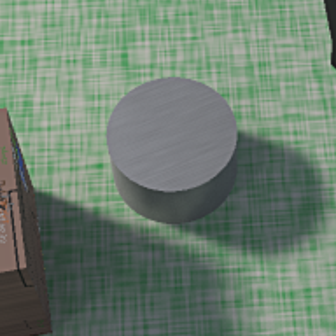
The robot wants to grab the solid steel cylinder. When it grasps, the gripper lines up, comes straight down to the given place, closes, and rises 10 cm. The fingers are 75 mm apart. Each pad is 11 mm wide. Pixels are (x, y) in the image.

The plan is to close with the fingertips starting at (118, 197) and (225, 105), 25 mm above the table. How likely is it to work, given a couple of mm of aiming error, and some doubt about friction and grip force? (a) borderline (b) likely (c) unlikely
b
